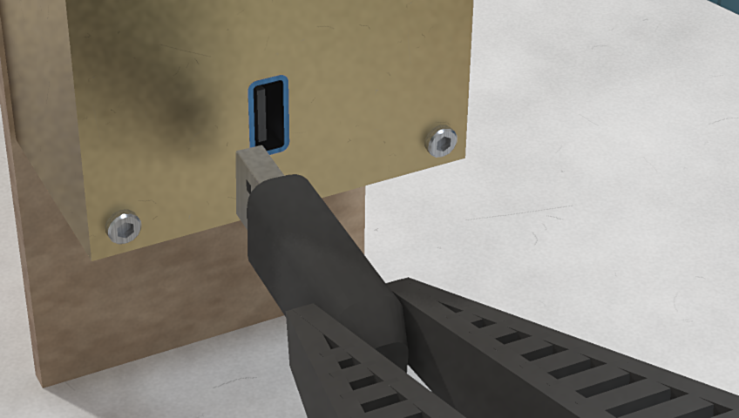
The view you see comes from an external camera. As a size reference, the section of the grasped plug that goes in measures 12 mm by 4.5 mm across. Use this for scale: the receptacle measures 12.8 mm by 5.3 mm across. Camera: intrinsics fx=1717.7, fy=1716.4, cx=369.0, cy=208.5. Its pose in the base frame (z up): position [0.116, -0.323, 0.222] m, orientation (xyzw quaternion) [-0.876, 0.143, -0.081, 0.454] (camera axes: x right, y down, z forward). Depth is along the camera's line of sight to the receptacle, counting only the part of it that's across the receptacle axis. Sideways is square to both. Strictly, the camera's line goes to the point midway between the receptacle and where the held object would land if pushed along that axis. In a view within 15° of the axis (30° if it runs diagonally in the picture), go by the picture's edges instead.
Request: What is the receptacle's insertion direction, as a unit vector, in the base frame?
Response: [-0.14, 0.99, 0.00]
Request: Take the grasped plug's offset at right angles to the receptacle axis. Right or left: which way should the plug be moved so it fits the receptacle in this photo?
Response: right
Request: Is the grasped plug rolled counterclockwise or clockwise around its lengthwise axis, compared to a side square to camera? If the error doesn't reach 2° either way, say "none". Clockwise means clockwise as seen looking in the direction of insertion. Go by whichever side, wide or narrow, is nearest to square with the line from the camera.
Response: Clockwise
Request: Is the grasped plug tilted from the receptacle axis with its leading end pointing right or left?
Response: Right
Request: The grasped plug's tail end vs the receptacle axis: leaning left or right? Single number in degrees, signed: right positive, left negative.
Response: -2
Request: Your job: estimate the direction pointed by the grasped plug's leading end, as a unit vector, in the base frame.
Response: [-0.10, 1.00, 0.00]
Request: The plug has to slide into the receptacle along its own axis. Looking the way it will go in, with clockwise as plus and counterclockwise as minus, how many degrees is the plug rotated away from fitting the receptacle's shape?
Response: +2°
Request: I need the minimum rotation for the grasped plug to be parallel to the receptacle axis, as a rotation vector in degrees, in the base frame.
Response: [0, 0, 2]
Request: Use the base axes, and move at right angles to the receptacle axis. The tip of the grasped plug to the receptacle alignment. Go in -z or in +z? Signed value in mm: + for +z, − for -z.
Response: +4
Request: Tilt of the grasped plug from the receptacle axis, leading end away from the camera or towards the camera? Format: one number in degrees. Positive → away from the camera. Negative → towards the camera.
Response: +1
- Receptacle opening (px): [268, 116]
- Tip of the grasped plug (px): [248, 179]
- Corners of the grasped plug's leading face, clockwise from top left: [235, 150], [262, 144], [262, 208], [235, 214]
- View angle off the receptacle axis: 39°
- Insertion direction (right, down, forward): [-0.45, -0.52, 0.73]
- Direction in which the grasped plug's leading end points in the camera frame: [-0.41, -0.53, 0.74]
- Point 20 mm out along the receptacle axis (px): [323, 179]
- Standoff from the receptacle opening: 10 mm
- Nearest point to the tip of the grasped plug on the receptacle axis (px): [295, 147]
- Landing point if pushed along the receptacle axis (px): [223, 148]
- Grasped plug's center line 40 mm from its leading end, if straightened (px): [365, 325]
